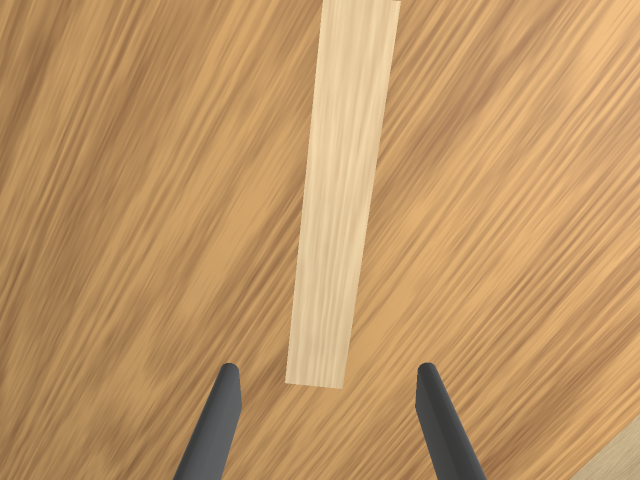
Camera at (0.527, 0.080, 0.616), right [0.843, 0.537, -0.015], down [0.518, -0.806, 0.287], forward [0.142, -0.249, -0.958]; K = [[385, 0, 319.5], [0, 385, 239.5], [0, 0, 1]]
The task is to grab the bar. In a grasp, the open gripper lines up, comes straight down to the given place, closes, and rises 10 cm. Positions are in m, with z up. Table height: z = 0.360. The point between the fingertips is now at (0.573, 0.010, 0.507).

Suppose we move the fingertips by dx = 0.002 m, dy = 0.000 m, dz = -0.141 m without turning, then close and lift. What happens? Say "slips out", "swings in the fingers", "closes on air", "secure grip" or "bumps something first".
secure grip

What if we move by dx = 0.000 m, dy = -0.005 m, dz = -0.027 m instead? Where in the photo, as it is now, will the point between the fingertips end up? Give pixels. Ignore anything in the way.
(321, 352)

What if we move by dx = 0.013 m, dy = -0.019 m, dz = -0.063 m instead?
(329, 343)

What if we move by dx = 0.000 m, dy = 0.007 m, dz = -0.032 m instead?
(336, 323)

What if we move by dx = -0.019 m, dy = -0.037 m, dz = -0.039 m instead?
(246, 368)

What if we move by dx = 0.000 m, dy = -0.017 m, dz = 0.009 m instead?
(299, 442)

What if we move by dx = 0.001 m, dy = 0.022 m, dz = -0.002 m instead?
(368, 335)
